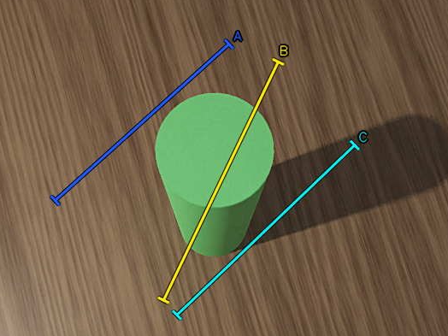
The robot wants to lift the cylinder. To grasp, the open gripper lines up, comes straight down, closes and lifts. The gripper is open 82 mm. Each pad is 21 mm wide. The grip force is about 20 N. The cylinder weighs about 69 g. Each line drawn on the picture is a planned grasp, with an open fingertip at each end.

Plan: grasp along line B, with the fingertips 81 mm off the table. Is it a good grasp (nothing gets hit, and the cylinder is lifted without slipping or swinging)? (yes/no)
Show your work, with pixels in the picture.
Open fingertips: (163, 300) and (278, 61)
Way in: clear.
The fingers overlap it by 22 mm from their tips.
Width at the pads: 30 mm
Once gripped, the pads press on it head-on.
Weight: about 69 g
Center of mass: (213, 196), 3 mm horizontally from the middle of where it's gripped
The pads can hold that.
Answer: yes
